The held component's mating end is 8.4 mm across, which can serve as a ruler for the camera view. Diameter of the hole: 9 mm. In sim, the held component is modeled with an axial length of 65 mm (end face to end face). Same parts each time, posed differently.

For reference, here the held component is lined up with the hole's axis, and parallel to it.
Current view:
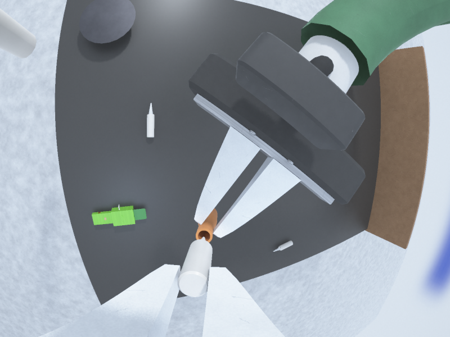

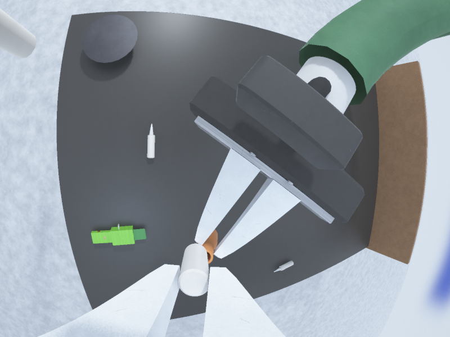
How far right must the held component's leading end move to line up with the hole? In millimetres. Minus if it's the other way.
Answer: +8.5
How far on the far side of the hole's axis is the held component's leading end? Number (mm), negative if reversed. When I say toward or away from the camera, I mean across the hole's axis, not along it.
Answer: -7.9
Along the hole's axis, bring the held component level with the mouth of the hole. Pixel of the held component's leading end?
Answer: [196, 243]
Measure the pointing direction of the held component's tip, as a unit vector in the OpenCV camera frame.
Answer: [-0.11, 0.07, 0.99]

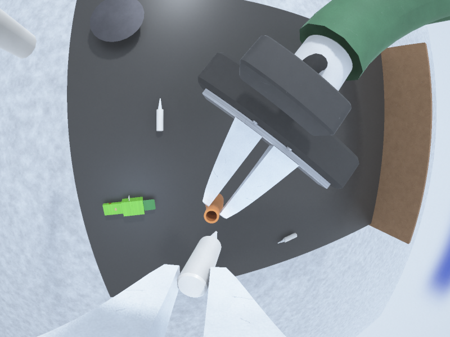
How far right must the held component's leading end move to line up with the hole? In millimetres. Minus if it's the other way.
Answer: -6.0
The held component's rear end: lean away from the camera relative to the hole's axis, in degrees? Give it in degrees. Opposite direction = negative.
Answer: +5.4
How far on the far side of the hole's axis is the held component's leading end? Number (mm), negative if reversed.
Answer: +4.3
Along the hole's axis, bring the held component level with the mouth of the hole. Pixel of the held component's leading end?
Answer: [217, 222]
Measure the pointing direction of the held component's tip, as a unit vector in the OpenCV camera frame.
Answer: [0.13, -0.11, 0.99]

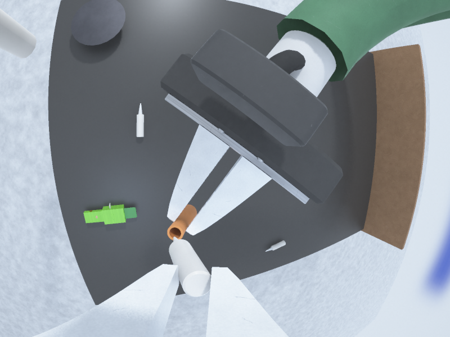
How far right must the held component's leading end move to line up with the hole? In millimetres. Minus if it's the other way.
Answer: -1.3
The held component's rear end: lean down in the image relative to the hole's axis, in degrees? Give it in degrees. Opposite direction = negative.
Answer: +0.8
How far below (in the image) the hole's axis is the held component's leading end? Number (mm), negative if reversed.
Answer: +0.6
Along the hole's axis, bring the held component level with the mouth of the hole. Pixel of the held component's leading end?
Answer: [176, 233]
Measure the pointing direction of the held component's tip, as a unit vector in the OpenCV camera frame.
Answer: [-0.38, -0.03, 0.93]
